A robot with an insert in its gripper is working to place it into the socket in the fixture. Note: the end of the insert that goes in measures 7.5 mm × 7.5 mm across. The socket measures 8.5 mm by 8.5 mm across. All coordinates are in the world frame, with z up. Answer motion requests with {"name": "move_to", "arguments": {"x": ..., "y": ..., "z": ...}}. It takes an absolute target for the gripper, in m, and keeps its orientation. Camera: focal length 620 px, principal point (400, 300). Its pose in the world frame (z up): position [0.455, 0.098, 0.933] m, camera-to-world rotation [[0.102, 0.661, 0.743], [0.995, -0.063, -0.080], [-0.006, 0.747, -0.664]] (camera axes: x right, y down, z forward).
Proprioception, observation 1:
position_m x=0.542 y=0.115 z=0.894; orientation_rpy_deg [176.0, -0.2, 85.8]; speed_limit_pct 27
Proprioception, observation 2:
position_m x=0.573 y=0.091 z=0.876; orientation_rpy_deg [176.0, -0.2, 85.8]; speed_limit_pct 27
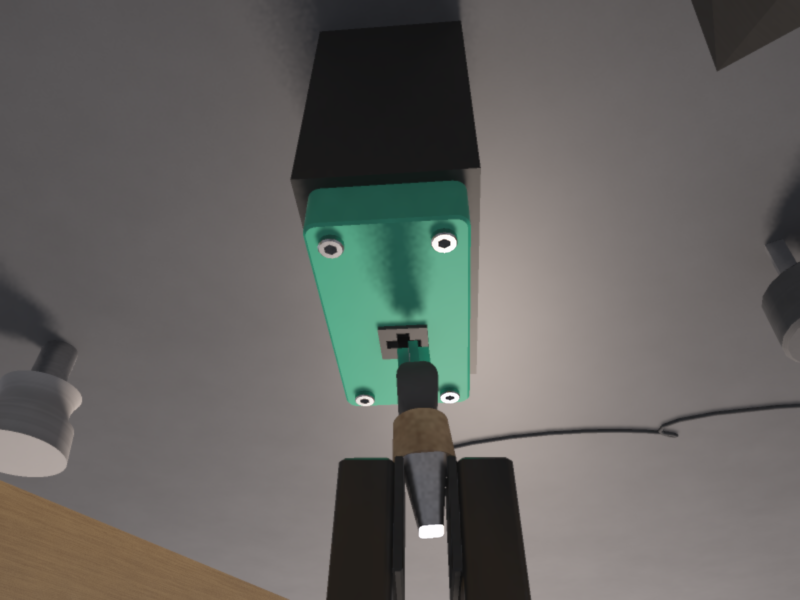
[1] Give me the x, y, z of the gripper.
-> x=0.573 y=0.091 z=0.876
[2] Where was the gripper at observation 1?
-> x=0.542 y=0.115 z=0.894
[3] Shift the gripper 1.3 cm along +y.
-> {"name": "move_to", "arguments": {"x": 0.573, "y": 0.104, "z": 0.876}}
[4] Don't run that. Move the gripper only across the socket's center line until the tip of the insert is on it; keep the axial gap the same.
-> {"name": "move_to", "arguments": {"x": 0.576, "y": 0.089, "z": 0.876}}
